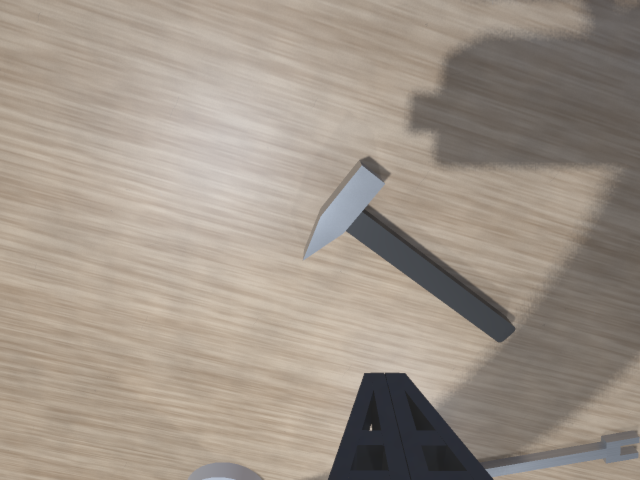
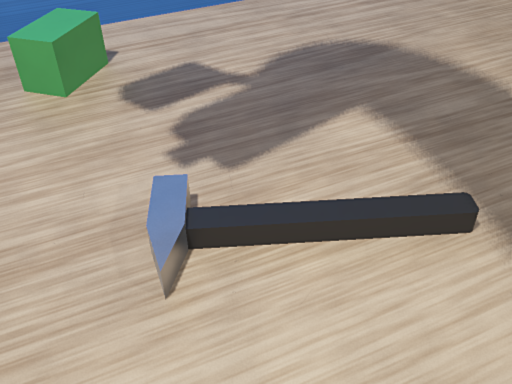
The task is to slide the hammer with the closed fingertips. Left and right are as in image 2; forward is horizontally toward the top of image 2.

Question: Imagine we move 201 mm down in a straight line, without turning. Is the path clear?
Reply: No
